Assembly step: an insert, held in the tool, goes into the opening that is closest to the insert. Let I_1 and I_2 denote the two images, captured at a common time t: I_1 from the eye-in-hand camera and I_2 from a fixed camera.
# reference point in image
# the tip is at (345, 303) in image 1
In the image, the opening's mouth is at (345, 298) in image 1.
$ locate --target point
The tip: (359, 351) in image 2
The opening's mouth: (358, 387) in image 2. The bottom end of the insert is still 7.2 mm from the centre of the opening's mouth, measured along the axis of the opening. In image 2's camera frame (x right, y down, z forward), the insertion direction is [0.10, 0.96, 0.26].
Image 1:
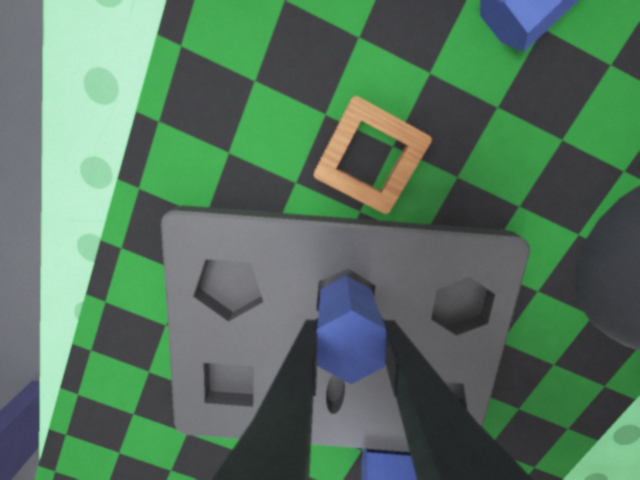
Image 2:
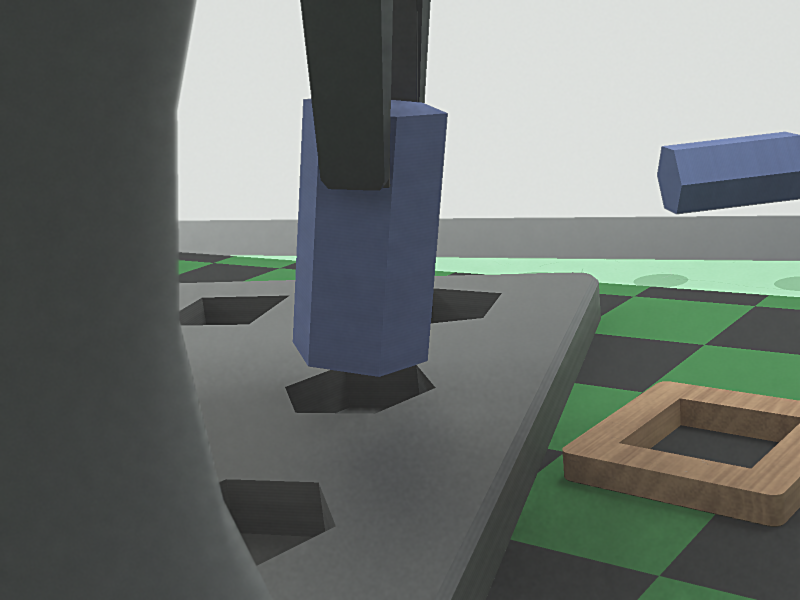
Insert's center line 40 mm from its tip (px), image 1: (350, 340)
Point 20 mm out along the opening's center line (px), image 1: (347, 320)
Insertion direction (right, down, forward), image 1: [0.02, -0.33, 0.94]
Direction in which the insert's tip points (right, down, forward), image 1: [0.03, -0.16, 0.99]
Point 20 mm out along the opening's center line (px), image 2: (346, 286)
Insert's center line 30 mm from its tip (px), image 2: (369, 195)
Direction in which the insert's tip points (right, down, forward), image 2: [-0.07, 0.95, 0.29]
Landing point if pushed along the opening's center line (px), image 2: (363, 387)
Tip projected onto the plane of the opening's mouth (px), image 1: (345, 296)

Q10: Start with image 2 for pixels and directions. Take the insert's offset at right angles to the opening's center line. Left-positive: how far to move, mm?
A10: 0.9 mm

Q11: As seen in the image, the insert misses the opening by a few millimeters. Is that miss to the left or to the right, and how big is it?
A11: To the right, 0.9 mm

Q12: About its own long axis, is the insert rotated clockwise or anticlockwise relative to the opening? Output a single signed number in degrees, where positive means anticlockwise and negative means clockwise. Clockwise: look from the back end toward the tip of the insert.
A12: +5

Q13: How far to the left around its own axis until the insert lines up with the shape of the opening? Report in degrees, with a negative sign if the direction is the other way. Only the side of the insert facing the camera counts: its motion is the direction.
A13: +5

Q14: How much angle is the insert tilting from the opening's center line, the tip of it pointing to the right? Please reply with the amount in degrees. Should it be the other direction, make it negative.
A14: -10

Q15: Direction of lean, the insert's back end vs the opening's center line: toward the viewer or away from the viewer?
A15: Toward

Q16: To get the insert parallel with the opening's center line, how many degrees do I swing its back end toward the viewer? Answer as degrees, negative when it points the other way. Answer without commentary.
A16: -3
